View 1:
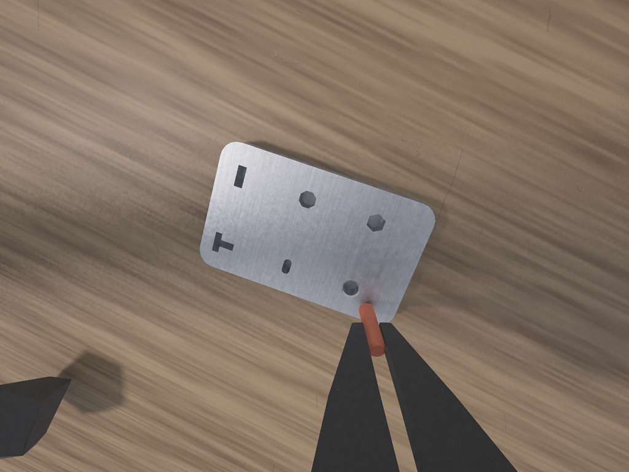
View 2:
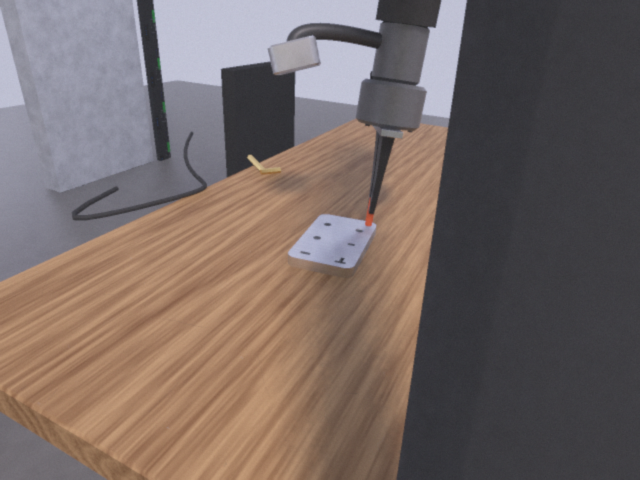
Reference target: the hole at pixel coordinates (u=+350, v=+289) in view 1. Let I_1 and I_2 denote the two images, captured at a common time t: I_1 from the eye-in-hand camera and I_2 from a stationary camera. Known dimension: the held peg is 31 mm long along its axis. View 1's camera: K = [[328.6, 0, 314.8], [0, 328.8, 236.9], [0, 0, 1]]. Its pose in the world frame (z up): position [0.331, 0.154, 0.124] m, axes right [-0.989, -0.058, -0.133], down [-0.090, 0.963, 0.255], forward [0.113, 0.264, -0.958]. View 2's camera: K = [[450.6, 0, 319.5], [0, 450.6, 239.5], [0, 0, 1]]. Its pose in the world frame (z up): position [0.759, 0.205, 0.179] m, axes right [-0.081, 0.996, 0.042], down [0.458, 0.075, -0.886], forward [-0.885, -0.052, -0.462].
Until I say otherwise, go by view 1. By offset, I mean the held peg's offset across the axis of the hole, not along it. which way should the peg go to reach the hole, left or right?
left
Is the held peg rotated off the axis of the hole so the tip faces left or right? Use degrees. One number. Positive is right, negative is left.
-7
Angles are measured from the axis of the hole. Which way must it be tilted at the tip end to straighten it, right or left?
right
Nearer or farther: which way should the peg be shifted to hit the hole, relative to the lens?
Nearer
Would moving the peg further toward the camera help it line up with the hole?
Yes
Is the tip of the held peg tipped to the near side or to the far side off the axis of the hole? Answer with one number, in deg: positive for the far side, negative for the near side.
-6
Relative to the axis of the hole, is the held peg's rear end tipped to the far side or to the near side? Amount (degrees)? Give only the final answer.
6 degrees to the far side
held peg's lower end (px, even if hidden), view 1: (365, 308)
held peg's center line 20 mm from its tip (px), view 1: (372, 333)
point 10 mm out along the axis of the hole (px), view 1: (350, 297)
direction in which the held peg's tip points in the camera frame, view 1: [0.00, -0.35, 0.94]
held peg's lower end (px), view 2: (368, 225)
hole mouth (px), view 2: (359, 230)
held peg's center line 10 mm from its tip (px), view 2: (369, 216)
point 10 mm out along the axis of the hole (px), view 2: (360, 221)
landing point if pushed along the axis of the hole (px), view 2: (367, 227)
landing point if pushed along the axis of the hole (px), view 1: (365, 306)
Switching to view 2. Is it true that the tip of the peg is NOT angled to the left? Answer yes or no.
no
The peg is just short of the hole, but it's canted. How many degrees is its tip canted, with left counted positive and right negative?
+5°
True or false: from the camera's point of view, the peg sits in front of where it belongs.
False
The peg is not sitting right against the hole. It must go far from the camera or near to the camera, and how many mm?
Near to the camera, by 8.8 mm.
